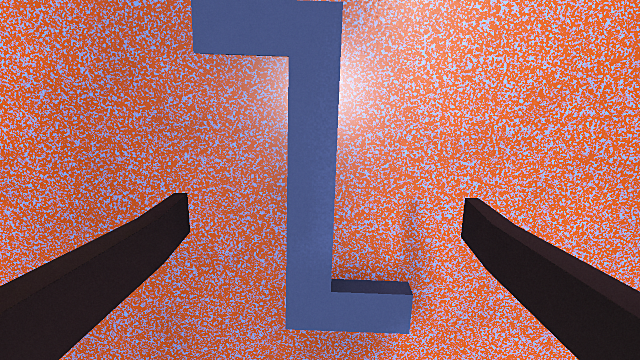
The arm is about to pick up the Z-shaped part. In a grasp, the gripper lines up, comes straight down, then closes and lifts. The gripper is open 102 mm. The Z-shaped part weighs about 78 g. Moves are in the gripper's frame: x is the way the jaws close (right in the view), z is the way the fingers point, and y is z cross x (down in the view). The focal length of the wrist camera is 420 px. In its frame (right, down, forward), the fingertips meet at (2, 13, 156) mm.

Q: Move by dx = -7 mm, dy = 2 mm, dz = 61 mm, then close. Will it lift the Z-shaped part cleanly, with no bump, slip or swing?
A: Yes.
